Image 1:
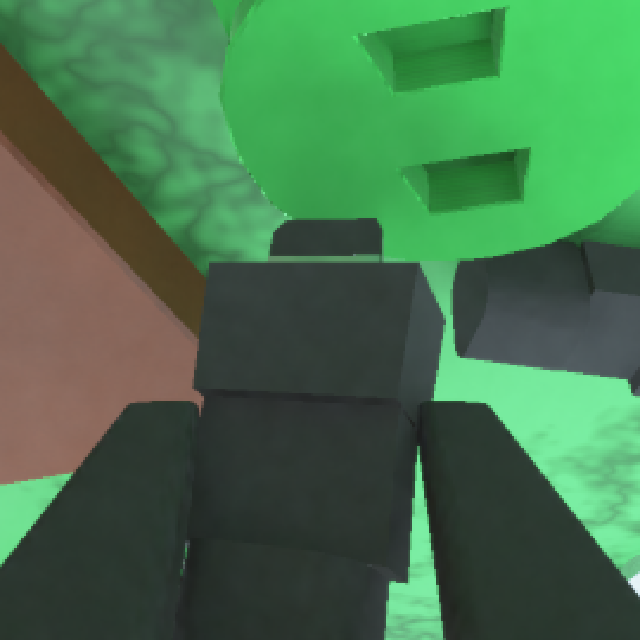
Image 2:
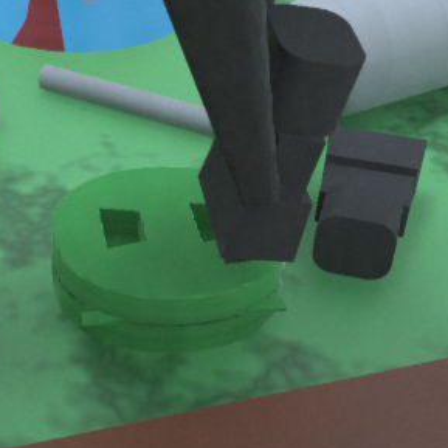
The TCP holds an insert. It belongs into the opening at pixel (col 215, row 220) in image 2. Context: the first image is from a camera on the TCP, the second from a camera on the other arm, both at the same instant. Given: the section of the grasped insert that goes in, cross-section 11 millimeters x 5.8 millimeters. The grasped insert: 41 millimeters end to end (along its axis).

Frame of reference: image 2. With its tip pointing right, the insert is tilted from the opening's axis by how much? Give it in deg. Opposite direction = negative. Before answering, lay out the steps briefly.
Tip at [233, 245]
30 mm back along its center line: [291, 96]
If it were straight, that would be at [250, 80]
The difference has a component of 42.0 px right
At about 6.86 px/mm, that's 42.0 / 6.86 = 6.1 mm
Its rear end leans asin(6.1 / 30) = 12° that way, so its tip points left
Final answer: -12

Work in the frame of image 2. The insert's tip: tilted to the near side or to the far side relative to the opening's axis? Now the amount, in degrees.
far side, 6°

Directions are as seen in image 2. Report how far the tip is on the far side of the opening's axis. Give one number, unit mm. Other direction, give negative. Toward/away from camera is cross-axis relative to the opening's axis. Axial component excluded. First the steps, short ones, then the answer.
Image 2: tip at [233, 245], opening at [215, 220]
Image 1: tip at [337, 231], opening at [469, 184]
Let g be the gap along the axis, d the offset away from image 2's camera, and s the offset to the right in image 2
s ≈ 3.5 mm
In image 2 it looks -4.0 mm out along the axis: 0.83 g + 0.55 d - 0.01 s = -4.0
In image 1 it looks -13.2 mm across the axis (right is positive): 0.98 d - 0.18 s = -13.2
Solving: g = 3.7 mm, d = -12.8 mm
Final answer: -12.8
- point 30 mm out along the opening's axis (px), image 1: [505, 500]
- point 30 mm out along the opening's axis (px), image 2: [229, 64]
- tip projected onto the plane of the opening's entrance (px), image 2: [231, 263]
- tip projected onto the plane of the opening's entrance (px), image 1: [339, 202]

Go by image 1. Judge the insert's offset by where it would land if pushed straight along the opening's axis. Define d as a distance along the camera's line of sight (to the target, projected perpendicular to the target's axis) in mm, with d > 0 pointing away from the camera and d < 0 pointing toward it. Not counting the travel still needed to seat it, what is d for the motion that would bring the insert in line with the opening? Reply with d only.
-2.4

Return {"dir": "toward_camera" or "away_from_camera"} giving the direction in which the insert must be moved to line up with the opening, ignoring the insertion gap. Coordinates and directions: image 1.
{"dir": "toward_camera"}
